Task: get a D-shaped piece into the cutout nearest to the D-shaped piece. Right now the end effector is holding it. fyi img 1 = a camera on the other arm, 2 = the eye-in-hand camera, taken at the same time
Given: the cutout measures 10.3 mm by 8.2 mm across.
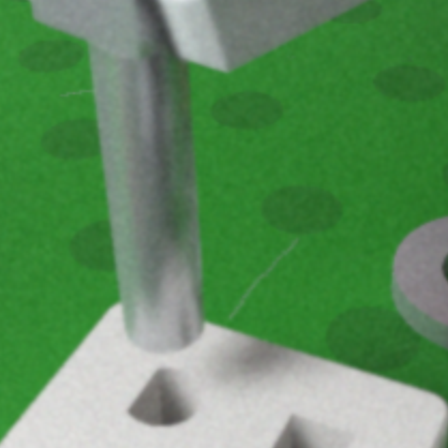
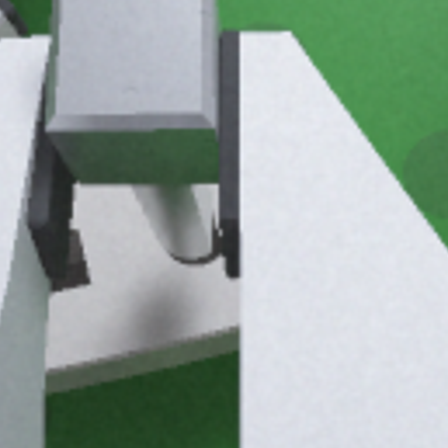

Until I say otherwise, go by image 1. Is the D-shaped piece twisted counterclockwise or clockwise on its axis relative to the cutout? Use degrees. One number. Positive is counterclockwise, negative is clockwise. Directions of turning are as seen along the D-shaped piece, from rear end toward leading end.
-13

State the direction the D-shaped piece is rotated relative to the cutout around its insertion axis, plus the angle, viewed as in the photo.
clockwise, 13°

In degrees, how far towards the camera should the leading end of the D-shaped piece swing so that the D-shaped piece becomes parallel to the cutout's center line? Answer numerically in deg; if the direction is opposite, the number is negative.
0
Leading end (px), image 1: (164, 324)
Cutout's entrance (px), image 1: (163, 396)
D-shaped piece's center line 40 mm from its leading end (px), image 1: (136, 24)
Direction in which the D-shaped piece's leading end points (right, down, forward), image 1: [0.06, 0.75, 0.66]
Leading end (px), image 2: (190, 222)
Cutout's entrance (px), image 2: (195, 229)
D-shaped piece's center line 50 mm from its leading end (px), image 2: (142, 85)
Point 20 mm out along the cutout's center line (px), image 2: (180, 194)
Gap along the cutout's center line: 11.1 mm
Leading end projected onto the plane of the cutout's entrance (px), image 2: (197, 239)
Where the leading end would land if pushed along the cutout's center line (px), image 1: (169, 389)

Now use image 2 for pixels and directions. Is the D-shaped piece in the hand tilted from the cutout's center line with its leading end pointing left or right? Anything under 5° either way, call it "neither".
neither

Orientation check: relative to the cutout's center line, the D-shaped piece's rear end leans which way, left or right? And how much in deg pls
0°
